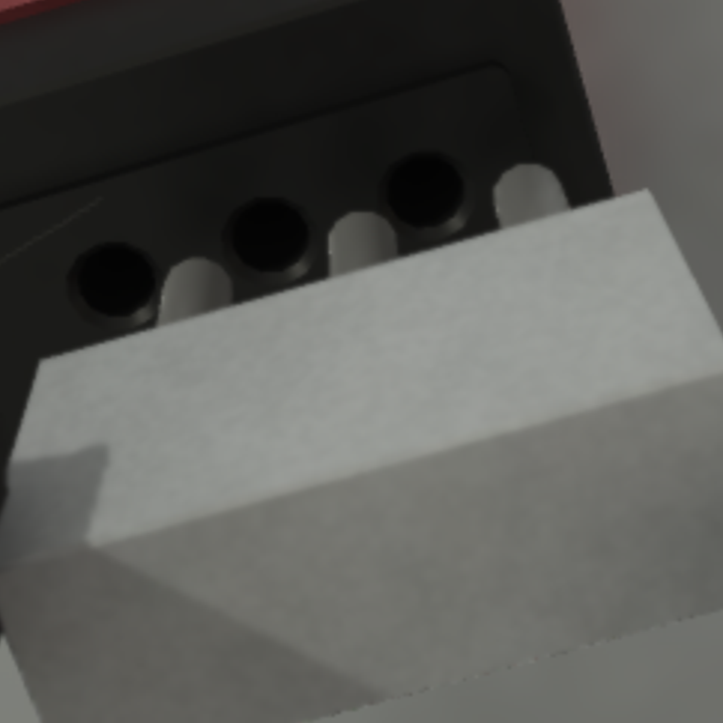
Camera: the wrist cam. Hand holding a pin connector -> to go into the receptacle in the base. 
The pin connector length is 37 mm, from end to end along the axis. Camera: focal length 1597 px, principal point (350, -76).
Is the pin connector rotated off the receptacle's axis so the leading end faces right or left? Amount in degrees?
0°
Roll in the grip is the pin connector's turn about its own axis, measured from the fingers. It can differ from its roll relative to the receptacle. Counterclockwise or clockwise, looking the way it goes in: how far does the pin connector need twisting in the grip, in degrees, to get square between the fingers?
clockwise, 16 degrees
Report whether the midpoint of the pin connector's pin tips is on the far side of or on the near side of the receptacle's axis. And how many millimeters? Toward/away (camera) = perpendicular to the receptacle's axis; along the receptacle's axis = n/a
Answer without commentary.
Near side, 3 mm
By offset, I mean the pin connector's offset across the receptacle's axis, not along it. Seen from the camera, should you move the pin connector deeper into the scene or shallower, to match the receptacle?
Deeper
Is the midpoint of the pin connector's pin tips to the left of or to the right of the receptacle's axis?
Right
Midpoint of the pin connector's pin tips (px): (362, 242)
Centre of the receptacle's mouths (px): (270, 241)
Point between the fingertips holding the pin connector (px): (387, 506)
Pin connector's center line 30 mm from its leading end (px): (383, 501)
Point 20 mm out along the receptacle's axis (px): (264, 385)
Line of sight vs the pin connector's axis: 26°
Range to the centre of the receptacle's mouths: 12.0 cm
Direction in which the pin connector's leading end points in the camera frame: [-0.03, -0.25, 0.97]
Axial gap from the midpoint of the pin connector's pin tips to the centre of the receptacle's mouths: 6 mm
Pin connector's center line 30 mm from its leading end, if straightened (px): (383, 501)
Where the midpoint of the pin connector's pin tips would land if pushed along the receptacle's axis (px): (359, 206)
